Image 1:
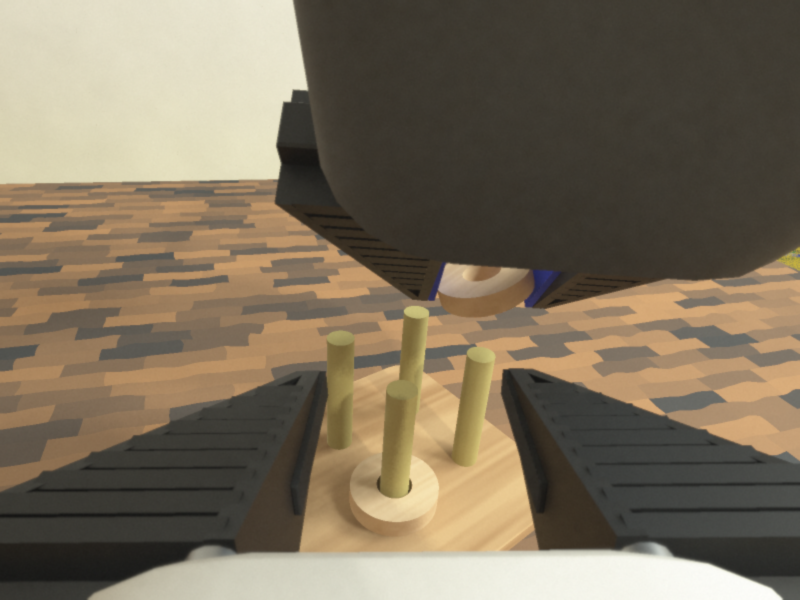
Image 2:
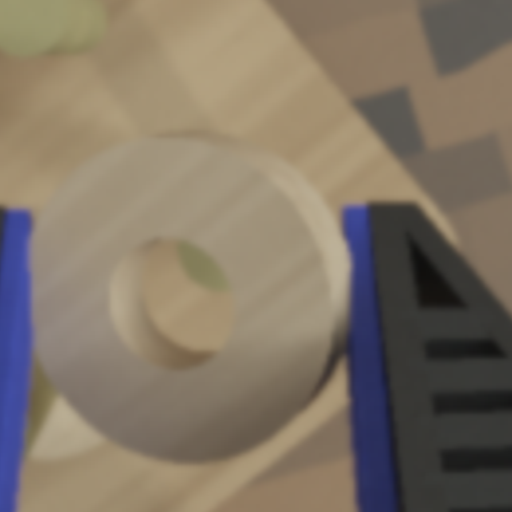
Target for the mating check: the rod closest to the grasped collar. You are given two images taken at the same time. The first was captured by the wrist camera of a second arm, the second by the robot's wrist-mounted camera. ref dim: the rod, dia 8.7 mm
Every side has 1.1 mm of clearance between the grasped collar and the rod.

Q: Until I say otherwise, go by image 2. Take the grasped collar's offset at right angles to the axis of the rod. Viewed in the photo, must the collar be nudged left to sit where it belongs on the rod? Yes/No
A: No

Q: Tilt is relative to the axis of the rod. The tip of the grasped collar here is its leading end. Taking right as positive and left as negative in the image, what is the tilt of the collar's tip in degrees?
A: 20°

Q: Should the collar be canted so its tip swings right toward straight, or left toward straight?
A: Left

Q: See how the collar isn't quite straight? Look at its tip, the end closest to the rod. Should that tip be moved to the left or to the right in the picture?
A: Left

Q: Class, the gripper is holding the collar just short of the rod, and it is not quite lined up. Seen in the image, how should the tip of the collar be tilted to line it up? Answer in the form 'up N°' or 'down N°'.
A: down 2°

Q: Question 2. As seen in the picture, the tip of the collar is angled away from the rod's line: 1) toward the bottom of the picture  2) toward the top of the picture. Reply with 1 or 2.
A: 2
